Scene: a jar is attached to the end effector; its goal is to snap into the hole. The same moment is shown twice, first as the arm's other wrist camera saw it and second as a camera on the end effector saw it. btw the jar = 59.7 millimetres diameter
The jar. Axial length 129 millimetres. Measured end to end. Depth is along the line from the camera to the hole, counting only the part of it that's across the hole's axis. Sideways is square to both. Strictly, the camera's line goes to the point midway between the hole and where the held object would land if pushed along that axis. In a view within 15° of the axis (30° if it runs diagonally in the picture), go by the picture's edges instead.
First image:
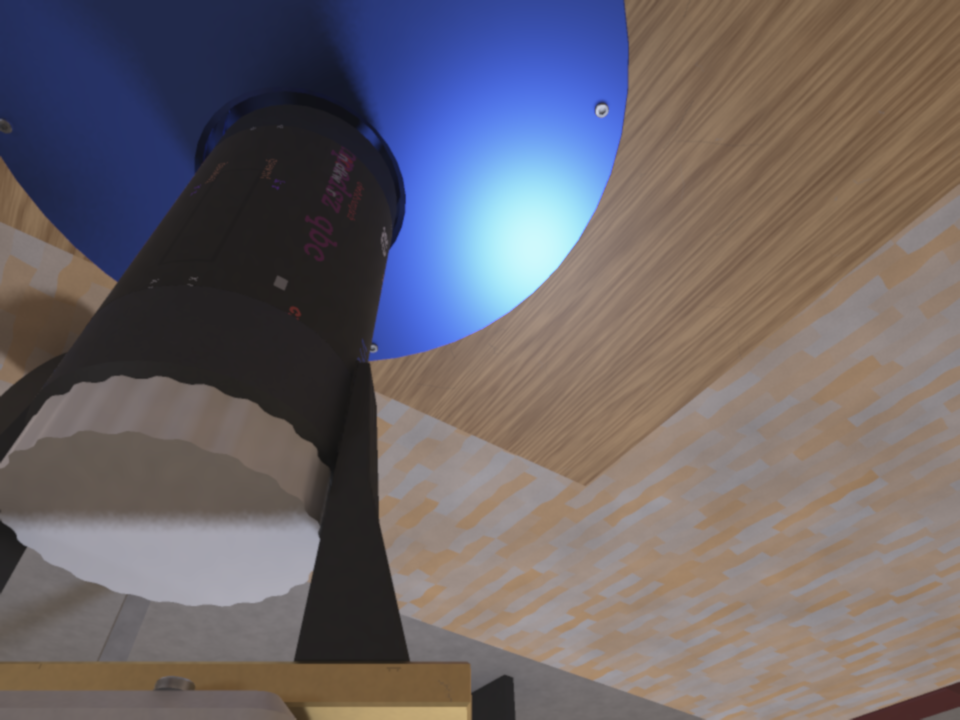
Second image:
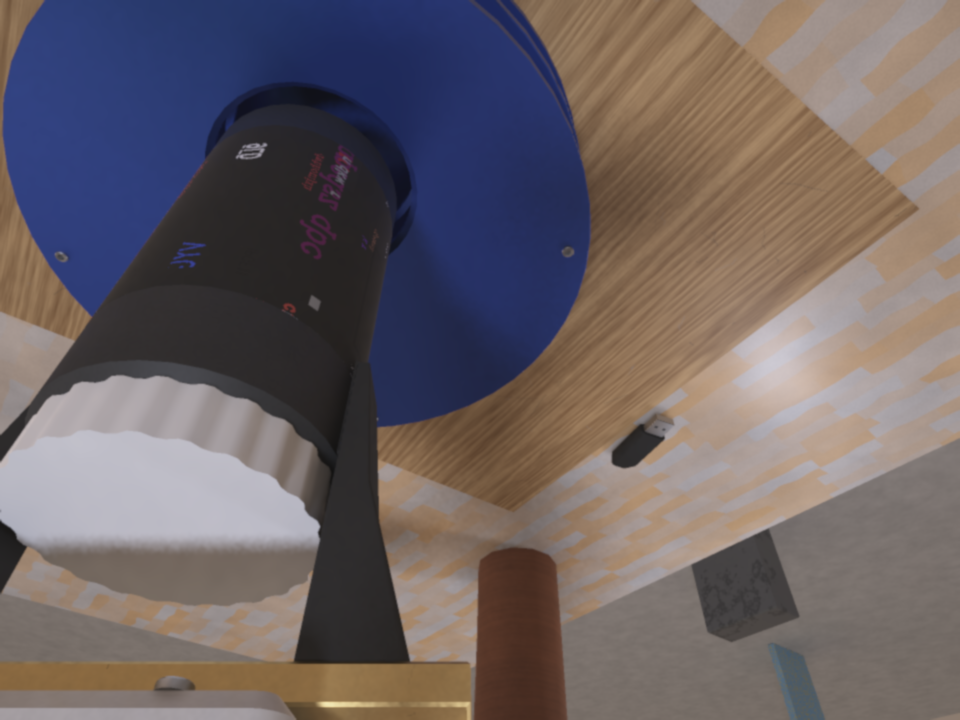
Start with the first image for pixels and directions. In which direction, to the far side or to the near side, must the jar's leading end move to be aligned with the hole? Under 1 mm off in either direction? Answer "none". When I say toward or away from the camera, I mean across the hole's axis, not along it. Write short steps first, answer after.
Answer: The first image: leading end at (307, 193), hole at (302, 194)
The second image: leading end at (307, 193), hole at (313, 189)
Let g be the gap along the axis, d the offset away from the first image's camera, and s the offset to the right in the first image
s ≈ 1.2 mm
In the first image it looks -1.0 mm out along the axis: 0.49 g + 0.87 d = -1.0
In the second image it looks 2.2 mm out along the axis: 0.54 g - 0.84 d - 0.03 s = 2.2
Solving: g = 1.3 mm, d = -1.9 mm
Final answer: far side
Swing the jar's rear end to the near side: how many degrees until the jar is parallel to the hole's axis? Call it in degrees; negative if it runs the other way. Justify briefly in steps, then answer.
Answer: Leading end at (307, 193)
50 mm back along its center line: (270, 281)
If it were straight, that would be at (272, 275)
The difference has a component of 5.4 px to the far side
At about 2.94 px/mm, that's 5.4 / 2.94 = 1.8 mm
Its rear end leans asin(1.8 / 50) = 2° that way, so its leading end points to the near side
Final answer: 2
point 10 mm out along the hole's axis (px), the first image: (296, 208)
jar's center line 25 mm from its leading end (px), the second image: (290, 233)
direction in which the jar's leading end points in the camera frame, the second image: [0.00, -0.68, 0.73]
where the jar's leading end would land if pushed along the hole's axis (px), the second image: (307, 191)
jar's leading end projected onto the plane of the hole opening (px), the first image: (307, 192)
